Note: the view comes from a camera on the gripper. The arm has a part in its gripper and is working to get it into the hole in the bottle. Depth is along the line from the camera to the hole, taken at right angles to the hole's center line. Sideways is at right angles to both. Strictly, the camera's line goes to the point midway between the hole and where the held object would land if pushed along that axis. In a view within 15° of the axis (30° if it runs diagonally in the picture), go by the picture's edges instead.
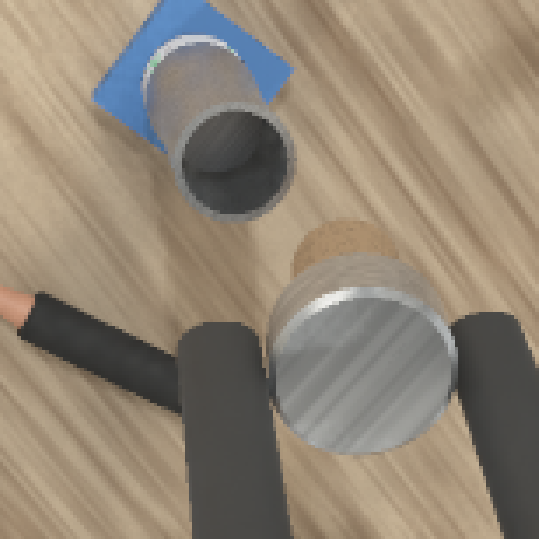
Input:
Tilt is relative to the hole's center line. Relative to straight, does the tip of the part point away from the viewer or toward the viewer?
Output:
toward
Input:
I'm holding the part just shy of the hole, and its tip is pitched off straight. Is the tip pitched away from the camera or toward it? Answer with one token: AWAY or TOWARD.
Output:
TOWARD
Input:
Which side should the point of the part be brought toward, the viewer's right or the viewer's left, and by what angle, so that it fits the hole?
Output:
The viewer's left, 9°
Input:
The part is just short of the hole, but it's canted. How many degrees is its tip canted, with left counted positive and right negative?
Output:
-9°
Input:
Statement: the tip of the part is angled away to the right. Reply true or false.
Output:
true
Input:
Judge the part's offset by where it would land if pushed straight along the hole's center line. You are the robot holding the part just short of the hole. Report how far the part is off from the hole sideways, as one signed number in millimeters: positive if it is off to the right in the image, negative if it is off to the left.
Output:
+6.2 mm
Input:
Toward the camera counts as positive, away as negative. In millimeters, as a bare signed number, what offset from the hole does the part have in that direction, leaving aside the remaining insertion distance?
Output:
-14.9
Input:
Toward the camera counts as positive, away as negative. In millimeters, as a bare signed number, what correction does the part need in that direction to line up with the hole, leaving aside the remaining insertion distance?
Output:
14.9
